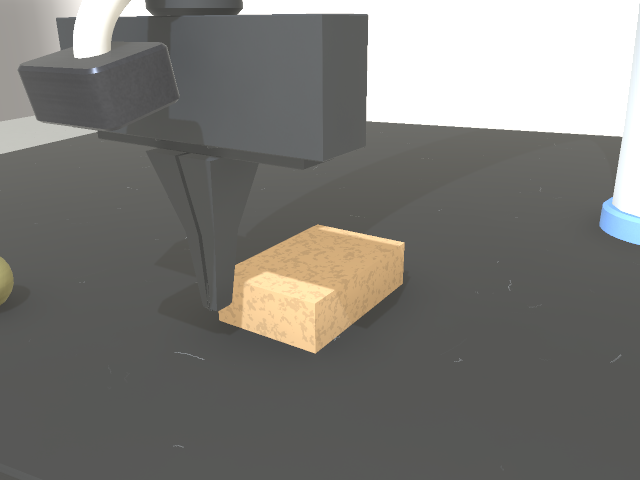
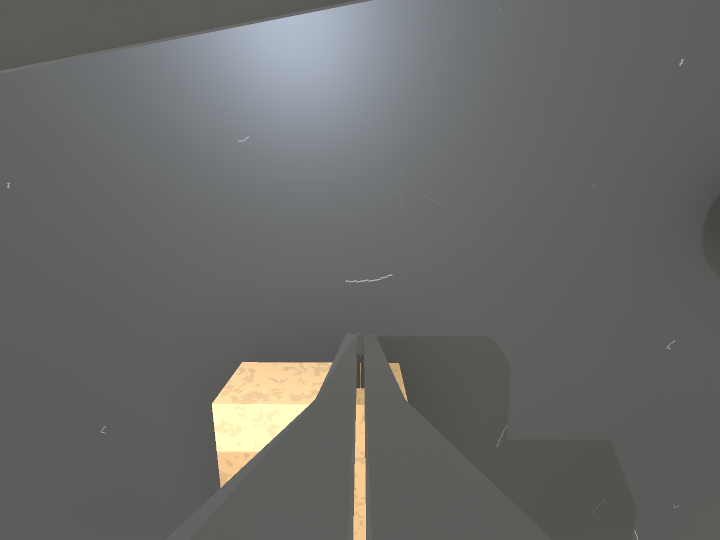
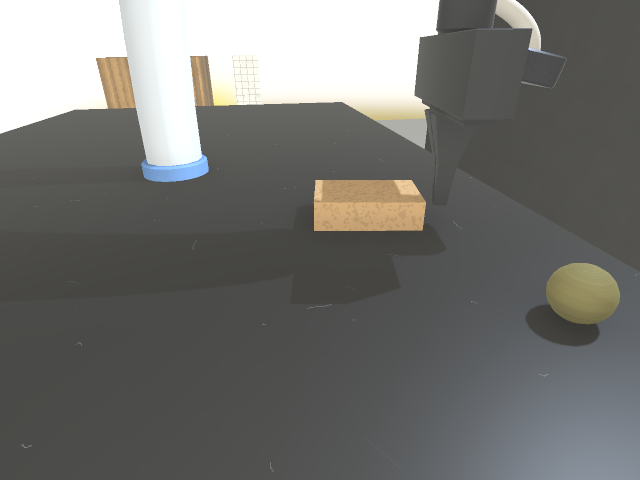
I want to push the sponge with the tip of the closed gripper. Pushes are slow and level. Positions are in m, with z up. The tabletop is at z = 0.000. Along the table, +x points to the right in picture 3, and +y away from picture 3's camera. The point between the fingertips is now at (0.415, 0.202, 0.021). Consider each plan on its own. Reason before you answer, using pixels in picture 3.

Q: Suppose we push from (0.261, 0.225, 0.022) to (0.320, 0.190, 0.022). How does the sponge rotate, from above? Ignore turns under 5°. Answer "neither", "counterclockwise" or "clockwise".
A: Center of mass: (365, 203)
Path: (284, 196) to (343, 208)
Looking along the push, its line passes 0.039 m right of the center of mass.
Pushing on the right turns it counterclockwise.
Answer: counterclockwise

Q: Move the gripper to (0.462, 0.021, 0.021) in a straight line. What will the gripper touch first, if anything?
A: Path of the gripper's tip: (438, 203) to (614, 321)
Height above the table: 0.021 m to 0.021 m
After 0.133 m, a finger hits the ball at (554, 274).
Answer: The ball
